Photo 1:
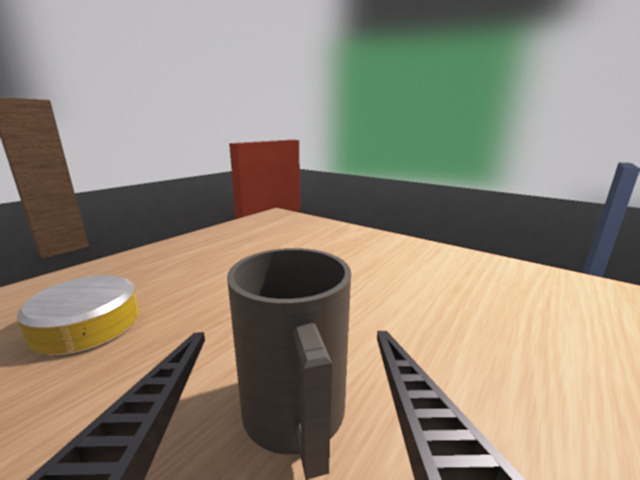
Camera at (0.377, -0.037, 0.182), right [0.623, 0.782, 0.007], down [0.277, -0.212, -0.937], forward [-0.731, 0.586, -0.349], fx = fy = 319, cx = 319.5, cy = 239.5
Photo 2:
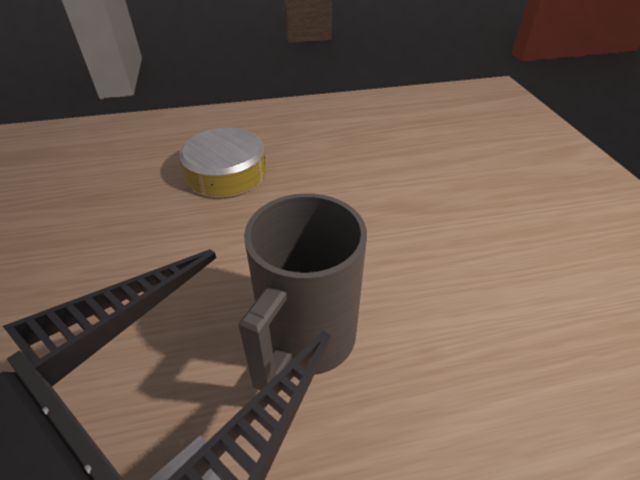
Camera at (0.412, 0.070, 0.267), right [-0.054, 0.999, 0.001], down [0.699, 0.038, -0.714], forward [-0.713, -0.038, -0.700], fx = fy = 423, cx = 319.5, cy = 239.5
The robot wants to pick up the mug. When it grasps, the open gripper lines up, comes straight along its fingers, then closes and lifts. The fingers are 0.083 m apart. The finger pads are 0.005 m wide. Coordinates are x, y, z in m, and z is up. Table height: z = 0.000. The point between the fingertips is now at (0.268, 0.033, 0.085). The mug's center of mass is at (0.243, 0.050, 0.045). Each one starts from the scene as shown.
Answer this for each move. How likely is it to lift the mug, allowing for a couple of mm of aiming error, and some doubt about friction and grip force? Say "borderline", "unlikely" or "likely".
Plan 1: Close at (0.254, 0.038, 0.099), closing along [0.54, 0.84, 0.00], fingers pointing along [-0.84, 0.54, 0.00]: unlikely
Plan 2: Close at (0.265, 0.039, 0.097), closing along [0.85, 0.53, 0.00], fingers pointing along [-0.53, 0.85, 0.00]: unlikely
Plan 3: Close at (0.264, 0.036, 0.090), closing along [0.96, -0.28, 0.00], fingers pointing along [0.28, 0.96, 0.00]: unlikely
